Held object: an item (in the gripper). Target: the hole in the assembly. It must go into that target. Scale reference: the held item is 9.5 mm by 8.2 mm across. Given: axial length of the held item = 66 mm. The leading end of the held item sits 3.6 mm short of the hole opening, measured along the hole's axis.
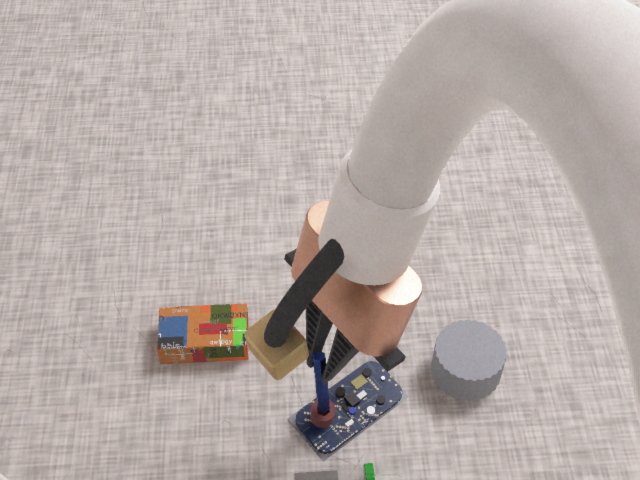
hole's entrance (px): (323, 409)
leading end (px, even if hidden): (323, 407)
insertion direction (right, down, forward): [-0.07, 0.56, 0.83]
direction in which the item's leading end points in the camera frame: [0.05, 0.65, 0.76]
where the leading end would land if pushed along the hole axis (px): (323, 409)
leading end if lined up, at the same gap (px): (323, 407)

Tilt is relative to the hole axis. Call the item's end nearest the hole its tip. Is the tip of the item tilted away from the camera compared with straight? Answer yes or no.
no

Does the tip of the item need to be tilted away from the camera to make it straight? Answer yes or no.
yes

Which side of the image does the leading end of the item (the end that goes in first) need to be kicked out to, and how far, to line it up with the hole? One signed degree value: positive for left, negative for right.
8°
